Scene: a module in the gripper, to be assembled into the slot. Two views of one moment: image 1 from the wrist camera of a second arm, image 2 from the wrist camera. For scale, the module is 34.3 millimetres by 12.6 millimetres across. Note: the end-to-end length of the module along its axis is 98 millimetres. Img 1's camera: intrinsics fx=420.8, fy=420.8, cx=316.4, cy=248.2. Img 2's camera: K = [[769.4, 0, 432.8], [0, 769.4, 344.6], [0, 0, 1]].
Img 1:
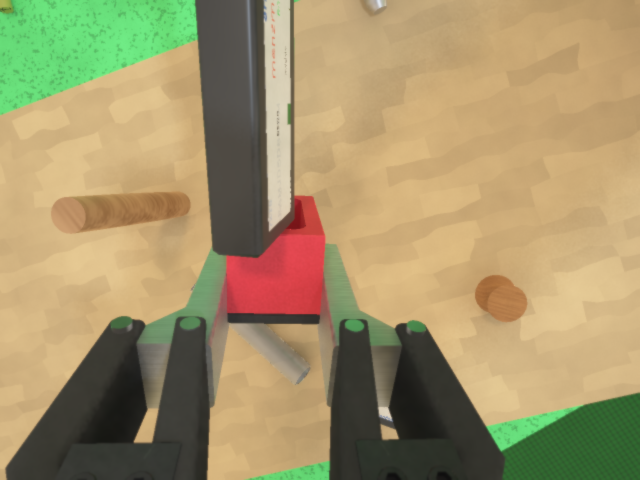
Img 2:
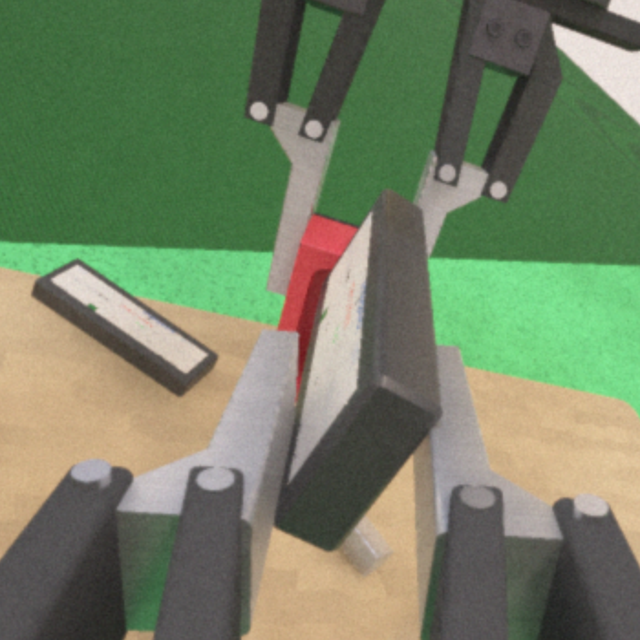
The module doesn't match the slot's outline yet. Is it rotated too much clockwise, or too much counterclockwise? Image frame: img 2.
It's rotated too much clockwise.
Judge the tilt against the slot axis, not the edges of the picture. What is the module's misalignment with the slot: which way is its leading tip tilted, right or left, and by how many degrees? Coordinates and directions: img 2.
Left, 3 degrees
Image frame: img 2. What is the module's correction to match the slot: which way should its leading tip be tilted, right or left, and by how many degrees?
Right, 3 degrees
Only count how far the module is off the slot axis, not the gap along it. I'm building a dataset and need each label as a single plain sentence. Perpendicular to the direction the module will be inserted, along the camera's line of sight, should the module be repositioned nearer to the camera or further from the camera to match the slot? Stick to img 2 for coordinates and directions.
It should be repositioned further from the camera.
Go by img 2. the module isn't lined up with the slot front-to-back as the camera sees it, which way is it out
forward, toward the camera
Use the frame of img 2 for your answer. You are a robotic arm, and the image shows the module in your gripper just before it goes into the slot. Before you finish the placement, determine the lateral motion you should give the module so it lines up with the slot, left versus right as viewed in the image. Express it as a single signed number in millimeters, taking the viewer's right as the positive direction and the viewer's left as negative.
-6.3 mm
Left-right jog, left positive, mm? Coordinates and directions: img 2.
6.3 mm
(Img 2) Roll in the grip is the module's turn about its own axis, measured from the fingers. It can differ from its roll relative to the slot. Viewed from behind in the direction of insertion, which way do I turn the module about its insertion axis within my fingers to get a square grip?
Anticlockwise
